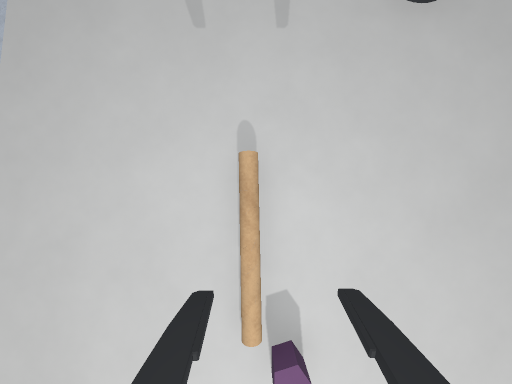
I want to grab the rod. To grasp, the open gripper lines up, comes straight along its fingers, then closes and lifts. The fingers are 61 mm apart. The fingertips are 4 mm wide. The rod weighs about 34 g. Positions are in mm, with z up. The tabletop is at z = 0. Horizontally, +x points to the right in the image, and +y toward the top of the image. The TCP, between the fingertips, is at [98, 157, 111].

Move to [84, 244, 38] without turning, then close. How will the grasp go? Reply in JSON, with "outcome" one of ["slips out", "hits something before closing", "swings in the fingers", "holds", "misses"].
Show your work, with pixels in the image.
Open fingertips: [216, 154] and [285, 153]
Their height above the table: 38 mm
Way in: clear.
Between the pads: nothing. They close 19 mm short of it.
Answer: {"outcome": "misses"}

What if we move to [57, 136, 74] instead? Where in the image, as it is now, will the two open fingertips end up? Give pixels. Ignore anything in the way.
[164, 299] and [255, 298]
